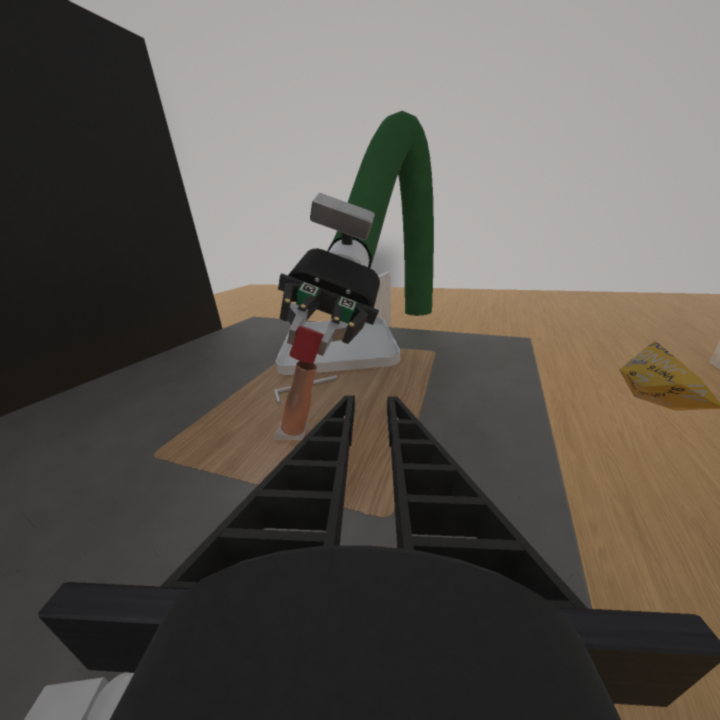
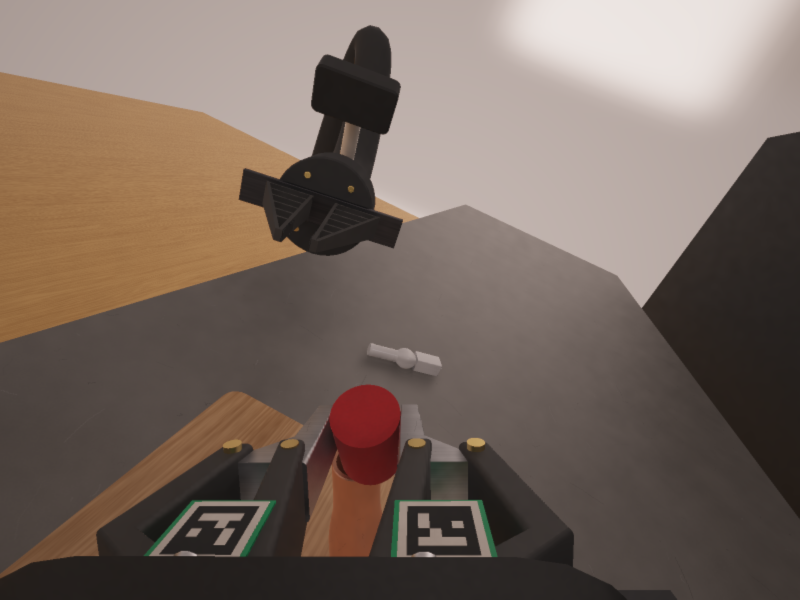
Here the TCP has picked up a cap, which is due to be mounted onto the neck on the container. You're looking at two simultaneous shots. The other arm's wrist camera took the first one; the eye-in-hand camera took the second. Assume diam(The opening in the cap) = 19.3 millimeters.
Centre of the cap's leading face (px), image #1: [301, 358]
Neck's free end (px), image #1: [306, 365]
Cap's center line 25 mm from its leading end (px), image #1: [310, 332]
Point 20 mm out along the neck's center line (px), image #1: [311, 345]
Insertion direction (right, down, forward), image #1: [-0.27, 0.87, 0.42]
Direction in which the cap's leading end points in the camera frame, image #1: [-0.35, 0.93, 0.12]
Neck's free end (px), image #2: [356, 460]
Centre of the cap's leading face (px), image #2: [372, 453]
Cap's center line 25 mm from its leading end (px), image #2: [365, 417]
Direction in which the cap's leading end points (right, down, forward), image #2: [0.04, 0.74, 0.67]
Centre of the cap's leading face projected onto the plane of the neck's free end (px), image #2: [372, 462]
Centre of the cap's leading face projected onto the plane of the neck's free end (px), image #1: [300, 363]

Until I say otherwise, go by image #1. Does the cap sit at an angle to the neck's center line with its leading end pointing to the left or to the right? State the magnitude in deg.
Left, 7°

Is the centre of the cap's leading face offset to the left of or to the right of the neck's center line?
Left

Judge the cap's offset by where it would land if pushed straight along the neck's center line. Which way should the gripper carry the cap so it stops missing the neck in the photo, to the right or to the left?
It should carry it to the right.

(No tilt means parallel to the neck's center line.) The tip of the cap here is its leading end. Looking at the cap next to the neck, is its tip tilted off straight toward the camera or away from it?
Its tip is tilted off toward the camera.

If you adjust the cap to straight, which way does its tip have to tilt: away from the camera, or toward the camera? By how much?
Away from the camera, 17 degrees

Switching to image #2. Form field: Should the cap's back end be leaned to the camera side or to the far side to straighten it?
The back end should be leaned 17° to the far side.

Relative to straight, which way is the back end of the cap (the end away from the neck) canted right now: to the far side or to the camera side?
Camera side
